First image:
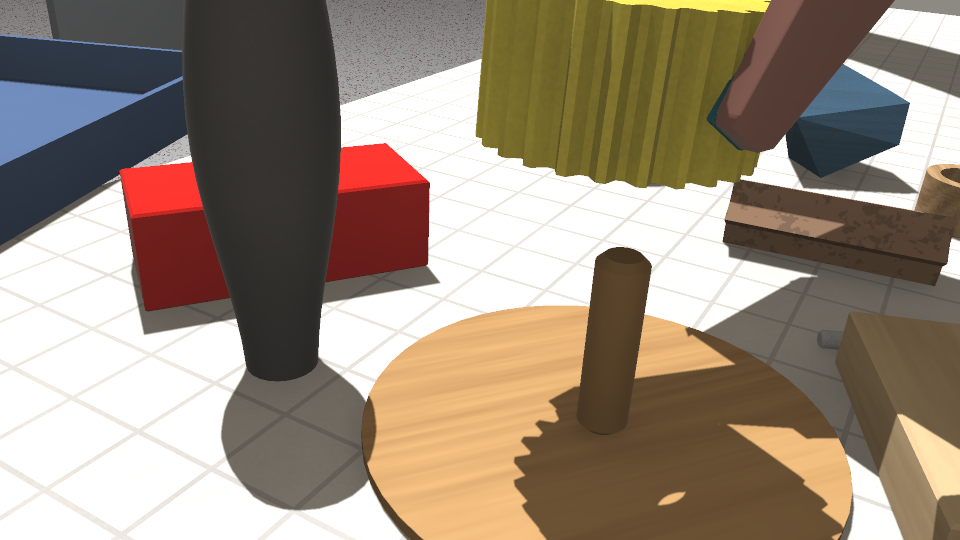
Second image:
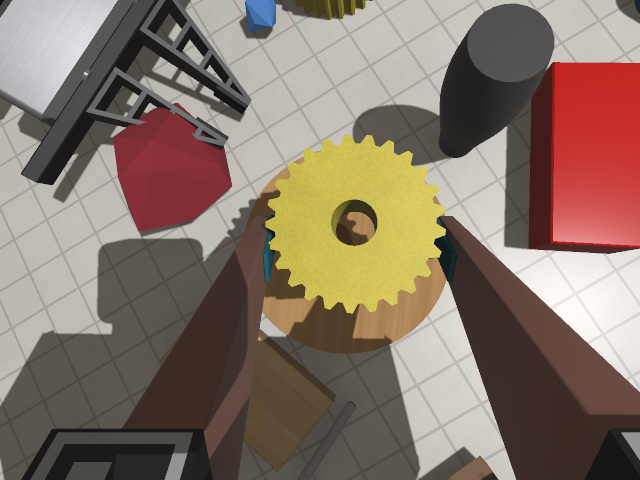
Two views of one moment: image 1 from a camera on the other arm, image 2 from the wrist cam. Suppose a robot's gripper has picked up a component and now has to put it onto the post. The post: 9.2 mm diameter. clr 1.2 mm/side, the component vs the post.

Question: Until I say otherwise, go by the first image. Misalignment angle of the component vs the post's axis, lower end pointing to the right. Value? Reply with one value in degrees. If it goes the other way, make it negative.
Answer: -1
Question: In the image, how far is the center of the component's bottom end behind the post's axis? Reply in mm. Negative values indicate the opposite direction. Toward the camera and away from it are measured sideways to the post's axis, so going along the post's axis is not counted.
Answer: +6.0
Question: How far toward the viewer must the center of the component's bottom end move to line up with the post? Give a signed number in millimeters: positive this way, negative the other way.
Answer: +6.0
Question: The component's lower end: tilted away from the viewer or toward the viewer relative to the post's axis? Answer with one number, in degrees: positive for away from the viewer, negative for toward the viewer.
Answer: -3
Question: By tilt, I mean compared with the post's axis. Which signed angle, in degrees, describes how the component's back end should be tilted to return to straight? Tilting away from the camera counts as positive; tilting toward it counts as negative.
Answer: -3°
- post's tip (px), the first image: (624, 255)
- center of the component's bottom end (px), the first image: (613, 144)
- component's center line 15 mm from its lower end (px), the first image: (627, 49)
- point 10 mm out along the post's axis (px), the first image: (632, 198)
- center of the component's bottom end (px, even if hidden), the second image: (355, 230)
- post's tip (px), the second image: (335, 235)
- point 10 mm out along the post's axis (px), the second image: (333, 231)
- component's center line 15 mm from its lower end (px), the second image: (354, 225)
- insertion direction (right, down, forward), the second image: [0.12, 0.12, 0.99]
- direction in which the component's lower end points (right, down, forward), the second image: [0.09, 0.07, 0.99]
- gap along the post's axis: 16.5 mm
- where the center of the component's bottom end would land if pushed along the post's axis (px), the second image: (356, 237)
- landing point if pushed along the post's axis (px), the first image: (601, 237)
